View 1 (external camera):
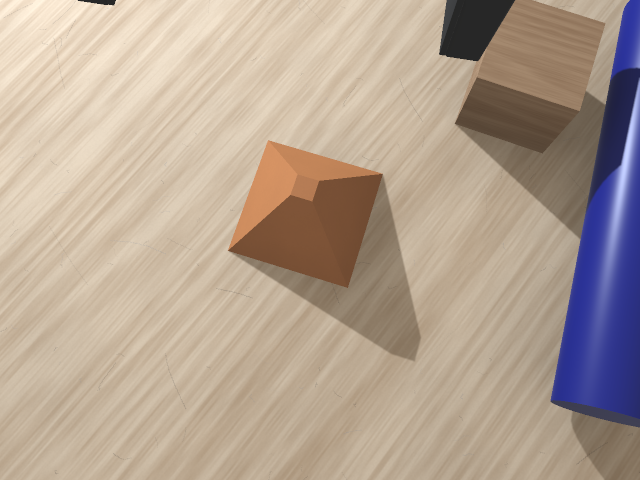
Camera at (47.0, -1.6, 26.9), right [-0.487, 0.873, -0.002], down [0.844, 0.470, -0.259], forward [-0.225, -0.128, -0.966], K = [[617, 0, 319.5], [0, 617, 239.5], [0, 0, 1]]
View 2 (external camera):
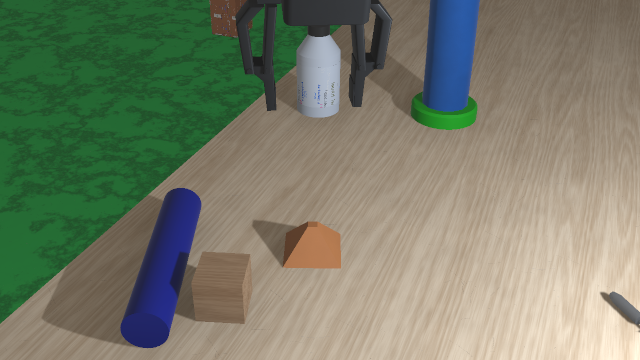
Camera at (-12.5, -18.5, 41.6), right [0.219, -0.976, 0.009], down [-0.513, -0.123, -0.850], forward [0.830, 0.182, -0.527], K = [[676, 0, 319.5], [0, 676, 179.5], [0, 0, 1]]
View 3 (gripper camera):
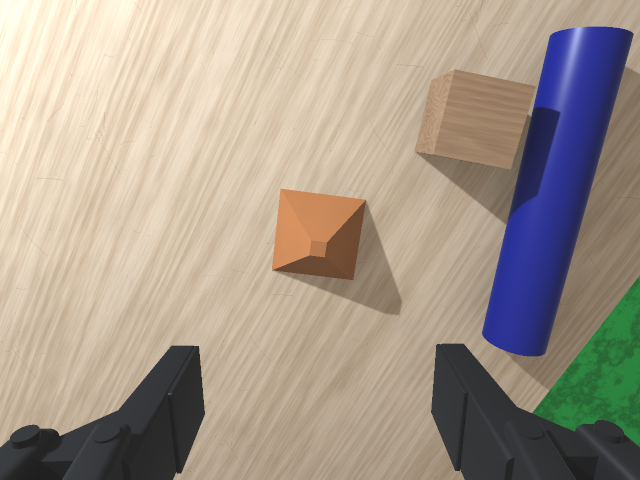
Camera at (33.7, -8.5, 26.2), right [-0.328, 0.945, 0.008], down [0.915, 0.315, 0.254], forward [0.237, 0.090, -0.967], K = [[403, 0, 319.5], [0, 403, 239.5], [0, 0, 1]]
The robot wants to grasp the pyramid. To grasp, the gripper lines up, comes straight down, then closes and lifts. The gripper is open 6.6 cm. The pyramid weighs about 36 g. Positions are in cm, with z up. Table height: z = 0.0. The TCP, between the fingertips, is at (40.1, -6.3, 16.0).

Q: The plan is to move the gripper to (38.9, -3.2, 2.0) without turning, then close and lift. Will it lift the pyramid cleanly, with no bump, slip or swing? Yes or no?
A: No

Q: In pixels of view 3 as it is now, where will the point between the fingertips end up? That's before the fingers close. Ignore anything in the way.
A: (369, 245)

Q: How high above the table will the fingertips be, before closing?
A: 2.0 cm

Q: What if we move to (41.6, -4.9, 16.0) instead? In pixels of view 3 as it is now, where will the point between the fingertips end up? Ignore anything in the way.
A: (344, 434)

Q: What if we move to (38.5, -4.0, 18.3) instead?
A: (437, 409)
